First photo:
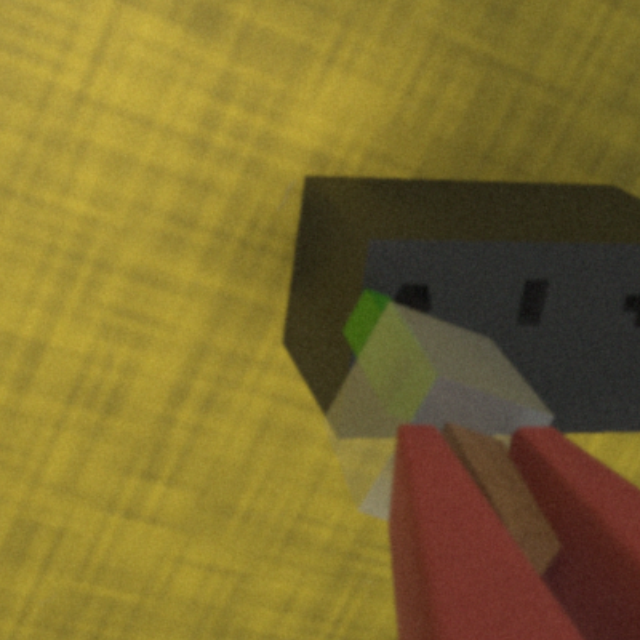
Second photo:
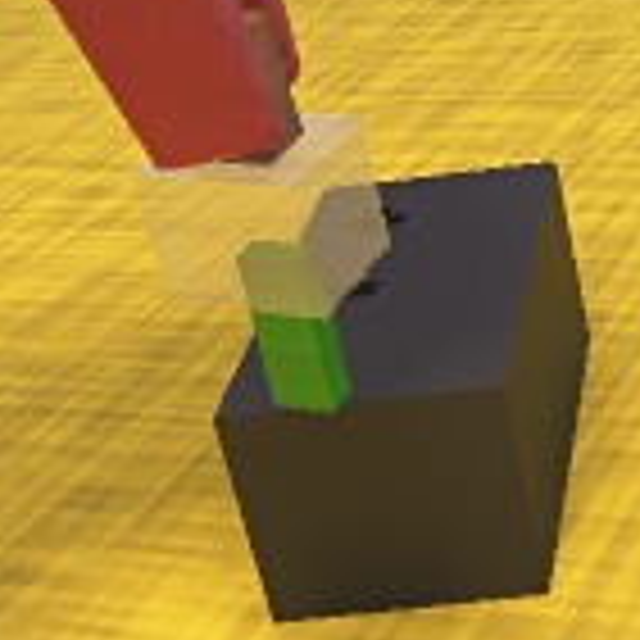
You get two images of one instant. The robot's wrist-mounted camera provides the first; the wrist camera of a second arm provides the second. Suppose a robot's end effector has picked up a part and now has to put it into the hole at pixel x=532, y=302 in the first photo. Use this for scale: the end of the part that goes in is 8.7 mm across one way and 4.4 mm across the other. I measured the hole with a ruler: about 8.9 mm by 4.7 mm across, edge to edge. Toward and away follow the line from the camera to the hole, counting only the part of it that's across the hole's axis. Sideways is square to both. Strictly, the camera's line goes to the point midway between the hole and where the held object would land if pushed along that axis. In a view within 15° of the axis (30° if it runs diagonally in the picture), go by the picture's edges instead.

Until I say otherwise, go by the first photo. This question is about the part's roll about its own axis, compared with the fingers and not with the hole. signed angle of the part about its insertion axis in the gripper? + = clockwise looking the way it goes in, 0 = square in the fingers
+21°
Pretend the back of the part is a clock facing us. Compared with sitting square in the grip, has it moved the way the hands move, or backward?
It has moved the way the hands move, 21°.
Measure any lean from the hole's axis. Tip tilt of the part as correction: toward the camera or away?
As correction, the tip should be tilted 2° toward the camera.
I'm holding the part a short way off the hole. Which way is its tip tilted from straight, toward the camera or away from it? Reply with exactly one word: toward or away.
away
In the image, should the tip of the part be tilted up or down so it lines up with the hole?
down
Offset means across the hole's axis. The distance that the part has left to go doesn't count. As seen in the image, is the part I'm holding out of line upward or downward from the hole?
downward
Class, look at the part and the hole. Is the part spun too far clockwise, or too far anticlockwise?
clockwise
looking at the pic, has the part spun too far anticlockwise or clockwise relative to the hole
clockwise
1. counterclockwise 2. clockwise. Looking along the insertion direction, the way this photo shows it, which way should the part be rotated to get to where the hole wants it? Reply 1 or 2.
1
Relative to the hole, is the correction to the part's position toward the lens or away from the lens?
Away from the lens
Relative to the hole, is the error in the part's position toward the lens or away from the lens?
Toward the lens
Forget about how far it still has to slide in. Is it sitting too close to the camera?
Yes
